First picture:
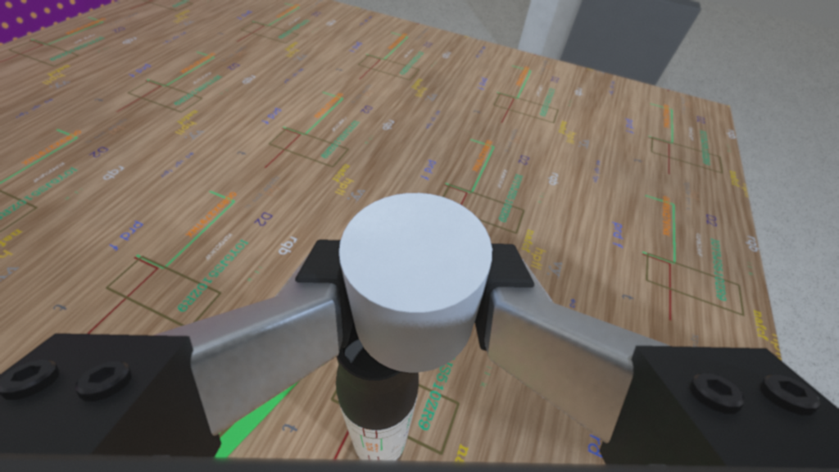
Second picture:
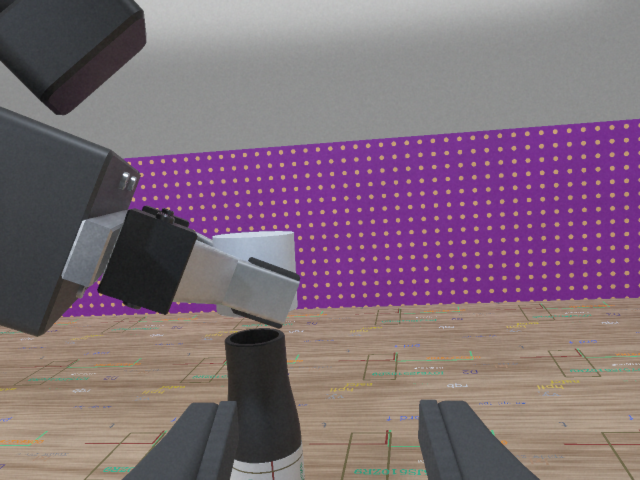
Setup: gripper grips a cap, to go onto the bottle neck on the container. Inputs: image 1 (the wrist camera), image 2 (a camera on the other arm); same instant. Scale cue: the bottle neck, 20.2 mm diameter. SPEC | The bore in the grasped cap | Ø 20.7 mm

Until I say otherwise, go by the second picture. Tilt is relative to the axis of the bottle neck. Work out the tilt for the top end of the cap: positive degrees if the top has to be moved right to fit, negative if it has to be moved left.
-2°
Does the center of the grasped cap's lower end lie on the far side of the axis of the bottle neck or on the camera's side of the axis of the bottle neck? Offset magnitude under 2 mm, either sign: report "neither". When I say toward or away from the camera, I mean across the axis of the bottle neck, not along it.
Camera's side
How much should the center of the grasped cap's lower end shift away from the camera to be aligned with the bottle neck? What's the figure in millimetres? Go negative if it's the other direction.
8.3
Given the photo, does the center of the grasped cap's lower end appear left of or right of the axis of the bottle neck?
Right
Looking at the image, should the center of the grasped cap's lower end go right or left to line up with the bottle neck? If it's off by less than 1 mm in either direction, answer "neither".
Left
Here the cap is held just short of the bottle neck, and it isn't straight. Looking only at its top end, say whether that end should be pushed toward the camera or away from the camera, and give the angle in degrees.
Toward the camera, 3°
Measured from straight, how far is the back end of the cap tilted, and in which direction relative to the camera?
3°, away from the camera
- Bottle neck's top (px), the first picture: (376, 337)
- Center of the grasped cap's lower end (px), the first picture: (414, 314)
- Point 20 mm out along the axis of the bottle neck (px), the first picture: (374, 296)
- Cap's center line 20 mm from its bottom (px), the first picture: (415, 259)
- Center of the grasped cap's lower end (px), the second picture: (257, 309)
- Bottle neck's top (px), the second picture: (254, 336)
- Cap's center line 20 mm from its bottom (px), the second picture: (254, 247)
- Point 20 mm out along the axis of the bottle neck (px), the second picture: (249, 278)
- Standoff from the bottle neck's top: 11.2 mm
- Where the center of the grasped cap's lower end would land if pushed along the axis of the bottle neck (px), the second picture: (260, 343)
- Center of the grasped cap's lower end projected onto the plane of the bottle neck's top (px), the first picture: (411, 335)
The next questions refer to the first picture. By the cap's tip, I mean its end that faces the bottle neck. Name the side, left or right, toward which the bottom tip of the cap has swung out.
right
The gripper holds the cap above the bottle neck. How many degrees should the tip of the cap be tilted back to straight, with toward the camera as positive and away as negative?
-2°
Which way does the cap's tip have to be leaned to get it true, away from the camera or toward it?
Away
